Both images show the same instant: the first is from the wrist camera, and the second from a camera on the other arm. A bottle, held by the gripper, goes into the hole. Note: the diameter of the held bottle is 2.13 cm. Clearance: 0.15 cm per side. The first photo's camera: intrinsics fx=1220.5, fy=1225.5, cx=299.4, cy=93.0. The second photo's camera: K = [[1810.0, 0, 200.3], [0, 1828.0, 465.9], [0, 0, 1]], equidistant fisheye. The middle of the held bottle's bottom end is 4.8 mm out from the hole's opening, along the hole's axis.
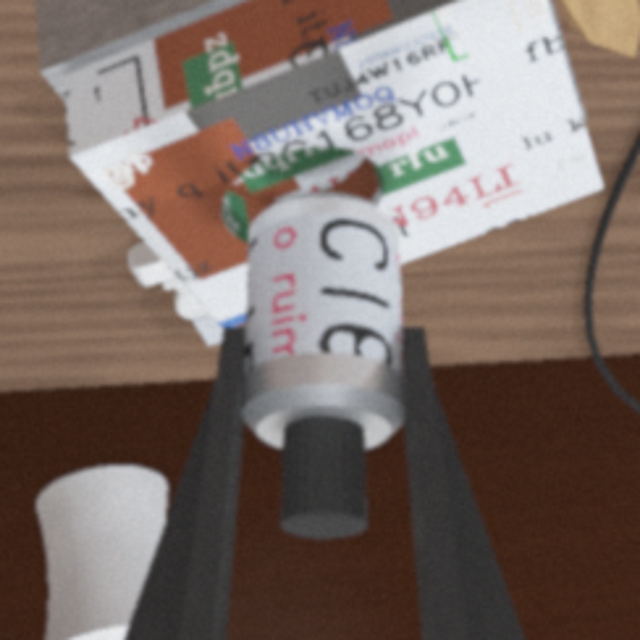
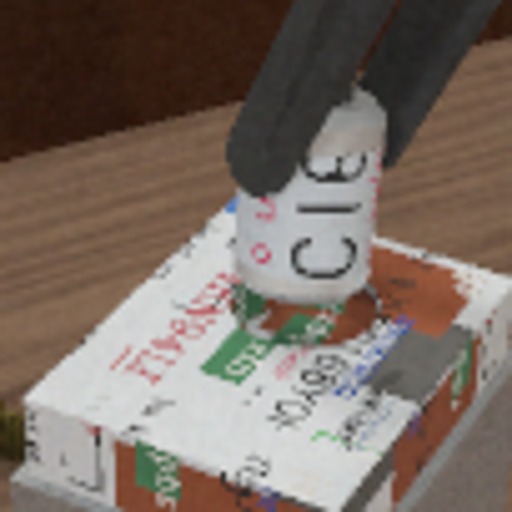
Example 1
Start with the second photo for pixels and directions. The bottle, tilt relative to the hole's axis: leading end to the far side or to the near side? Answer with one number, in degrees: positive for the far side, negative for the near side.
-12.5
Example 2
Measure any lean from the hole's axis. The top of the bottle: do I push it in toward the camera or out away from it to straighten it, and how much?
In toward the camera, 12.5 degrees
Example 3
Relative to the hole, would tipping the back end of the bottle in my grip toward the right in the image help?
No
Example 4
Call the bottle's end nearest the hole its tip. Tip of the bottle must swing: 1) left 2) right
2
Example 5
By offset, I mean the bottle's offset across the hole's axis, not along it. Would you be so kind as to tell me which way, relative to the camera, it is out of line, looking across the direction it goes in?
Toward the camera
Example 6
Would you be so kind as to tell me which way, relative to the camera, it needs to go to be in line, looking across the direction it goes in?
Away from the camera
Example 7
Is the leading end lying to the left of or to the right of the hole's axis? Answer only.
Left
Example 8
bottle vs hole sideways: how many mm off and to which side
1.1 mm, left
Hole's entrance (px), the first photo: (303, 200)
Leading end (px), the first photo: (323, 223)
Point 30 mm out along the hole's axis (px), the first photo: (348, 382)
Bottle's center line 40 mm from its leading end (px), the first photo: (323, 505)
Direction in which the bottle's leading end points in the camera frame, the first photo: [0.01, -0.81, 0.58]
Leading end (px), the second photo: (298, 283)
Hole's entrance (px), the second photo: (305, 302)
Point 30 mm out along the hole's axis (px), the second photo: (310, 137)
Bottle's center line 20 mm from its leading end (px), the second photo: (311, 161)
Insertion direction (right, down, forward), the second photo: [0.01, 0.77, 0.64]
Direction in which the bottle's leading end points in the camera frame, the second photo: [-0.08, 0.88, 0.46]
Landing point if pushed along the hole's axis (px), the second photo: (297, 308)
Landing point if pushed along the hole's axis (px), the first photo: (316, 196)
